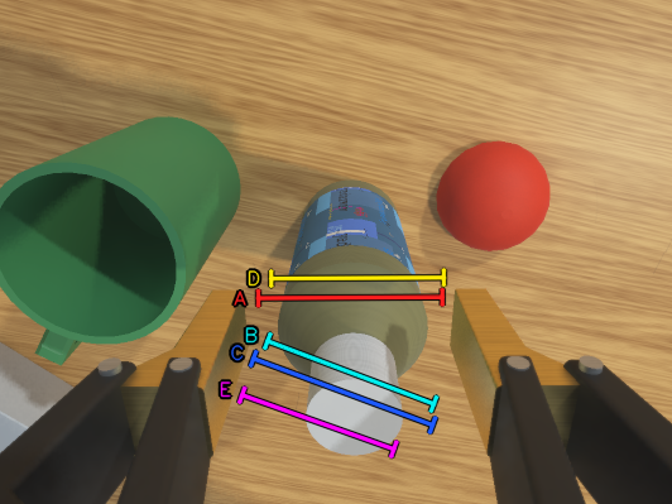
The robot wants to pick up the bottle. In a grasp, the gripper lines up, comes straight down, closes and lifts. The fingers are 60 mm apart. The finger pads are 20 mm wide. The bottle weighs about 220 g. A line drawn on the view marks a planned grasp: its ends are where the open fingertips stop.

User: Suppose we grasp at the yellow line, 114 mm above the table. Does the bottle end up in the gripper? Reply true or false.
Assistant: false
